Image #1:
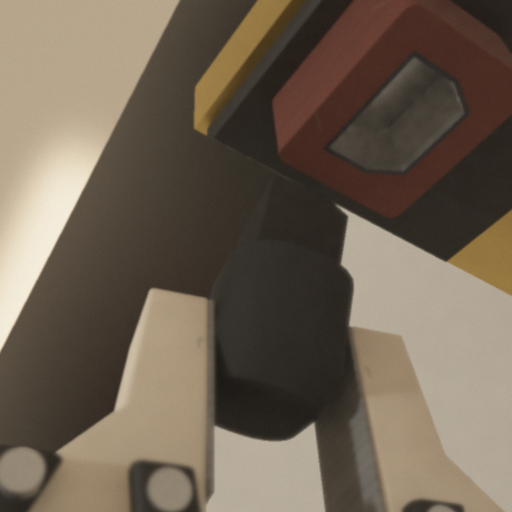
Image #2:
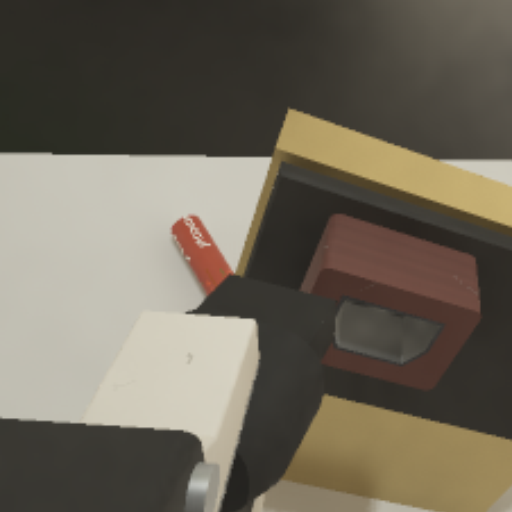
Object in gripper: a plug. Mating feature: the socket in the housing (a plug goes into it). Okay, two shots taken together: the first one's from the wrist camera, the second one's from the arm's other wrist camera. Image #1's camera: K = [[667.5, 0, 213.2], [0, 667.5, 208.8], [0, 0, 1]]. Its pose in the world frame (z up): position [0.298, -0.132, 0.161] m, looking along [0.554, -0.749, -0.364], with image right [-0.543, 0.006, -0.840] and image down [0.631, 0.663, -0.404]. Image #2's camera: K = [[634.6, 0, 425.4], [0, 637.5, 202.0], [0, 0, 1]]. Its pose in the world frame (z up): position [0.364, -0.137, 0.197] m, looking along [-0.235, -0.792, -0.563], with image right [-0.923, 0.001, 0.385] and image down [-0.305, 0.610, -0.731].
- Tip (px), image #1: (293, 223)
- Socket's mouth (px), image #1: (401, 124)
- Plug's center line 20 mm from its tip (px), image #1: (271, 327)
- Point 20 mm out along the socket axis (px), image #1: (432, 204)
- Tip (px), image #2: (282, 317)
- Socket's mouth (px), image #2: (381, 334)
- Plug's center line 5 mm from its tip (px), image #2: (270, 334)
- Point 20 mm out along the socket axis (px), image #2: (375, 420)
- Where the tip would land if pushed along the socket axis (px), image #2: (290, 281)
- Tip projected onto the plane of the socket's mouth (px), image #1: (288, 188)
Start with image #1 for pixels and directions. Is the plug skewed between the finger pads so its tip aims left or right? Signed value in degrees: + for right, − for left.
10.3
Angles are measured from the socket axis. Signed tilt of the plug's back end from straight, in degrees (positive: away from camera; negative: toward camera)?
+6.1°
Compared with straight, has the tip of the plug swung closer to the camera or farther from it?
closer
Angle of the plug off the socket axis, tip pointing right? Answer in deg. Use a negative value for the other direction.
16.9
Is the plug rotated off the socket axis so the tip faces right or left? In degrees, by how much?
Right, 16.9°
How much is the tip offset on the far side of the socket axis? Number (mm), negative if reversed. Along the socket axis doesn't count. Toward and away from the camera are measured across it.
7.5
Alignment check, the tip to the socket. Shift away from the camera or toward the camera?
Toward
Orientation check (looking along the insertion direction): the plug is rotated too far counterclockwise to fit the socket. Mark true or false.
True
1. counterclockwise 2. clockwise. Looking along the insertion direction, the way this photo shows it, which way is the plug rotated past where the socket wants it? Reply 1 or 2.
1
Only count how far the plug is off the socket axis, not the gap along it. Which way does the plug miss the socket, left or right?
left
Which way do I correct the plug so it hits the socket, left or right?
right
